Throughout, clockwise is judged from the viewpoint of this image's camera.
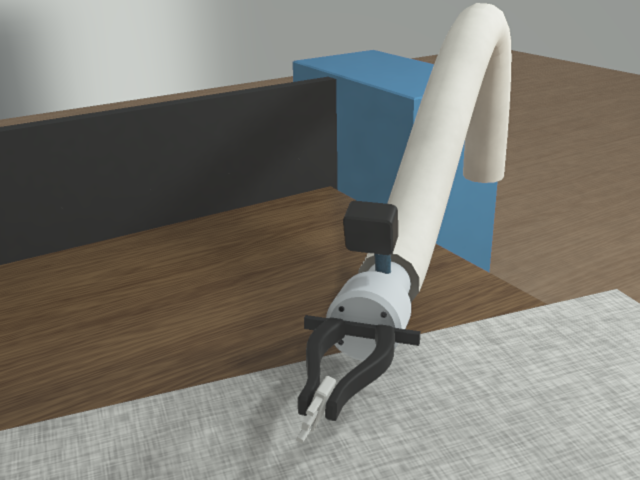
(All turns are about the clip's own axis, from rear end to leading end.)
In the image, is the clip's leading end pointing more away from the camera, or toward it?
Toward

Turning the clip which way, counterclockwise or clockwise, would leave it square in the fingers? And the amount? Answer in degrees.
17.5° counterclockwise
